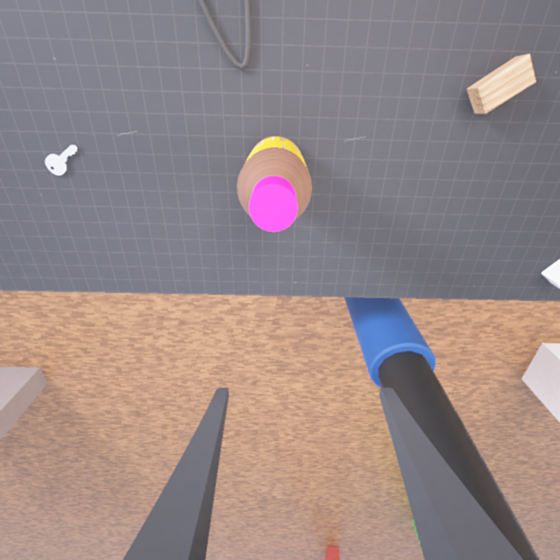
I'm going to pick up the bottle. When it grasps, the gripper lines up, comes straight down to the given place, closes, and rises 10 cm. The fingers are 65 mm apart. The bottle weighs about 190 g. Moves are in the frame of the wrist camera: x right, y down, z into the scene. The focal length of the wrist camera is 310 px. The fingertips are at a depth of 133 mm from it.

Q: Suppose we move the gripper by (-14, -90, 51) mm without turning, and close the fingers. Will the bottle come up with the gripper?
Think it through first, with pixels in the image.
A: Open fingertips: (219, 208) and (329, 207)
Their height above the table: 145 mm
Way in: clear.
The fingers overlap it by 4 mm from their tips.
Width at the pads: 27 mm
Once gripped, the pads press on it head-on.
Weight: about 190 g
Center of mass: (275, 177), 1 mm horizontally from the middle of where it's gripped
The pads can hold that.
Answer: Yes.

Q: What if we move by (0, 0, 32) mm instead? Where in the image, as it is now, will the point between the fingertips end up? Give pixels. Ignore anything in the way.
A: (299, 369)

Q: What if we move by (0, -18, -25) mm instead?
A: (309, 364)

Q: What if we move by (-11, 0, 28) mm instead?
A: (279, 371)

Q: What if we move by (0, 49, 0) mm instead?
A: (304, 505)
